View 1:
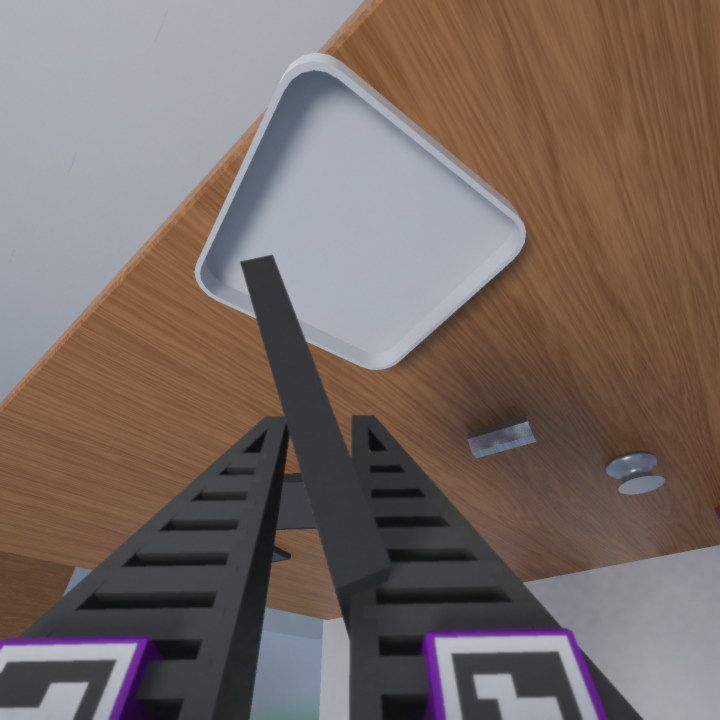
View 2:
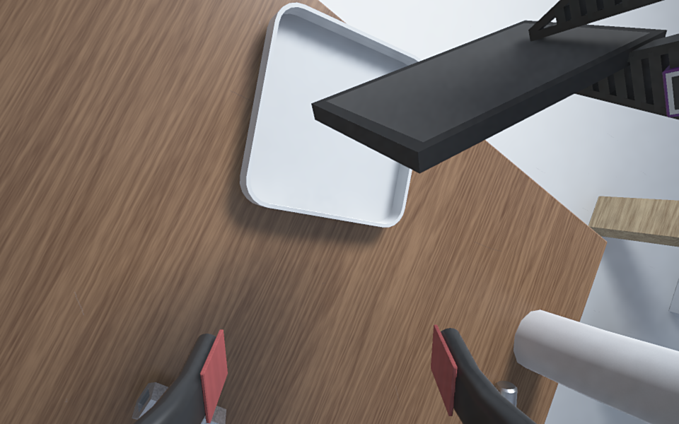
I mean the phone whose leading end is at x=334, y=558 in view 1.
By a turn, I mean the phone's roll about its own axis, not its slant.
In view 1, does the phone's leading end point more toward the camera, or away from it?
away
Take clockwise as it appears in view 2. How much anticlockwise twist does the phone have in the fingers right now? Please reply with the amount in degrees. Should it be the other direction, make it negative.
-20
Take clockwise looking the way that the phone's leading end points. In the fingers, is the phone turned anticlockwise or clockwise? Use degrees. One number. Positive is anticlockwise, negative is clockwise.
20
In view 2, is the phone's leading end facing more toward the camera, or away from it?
toward
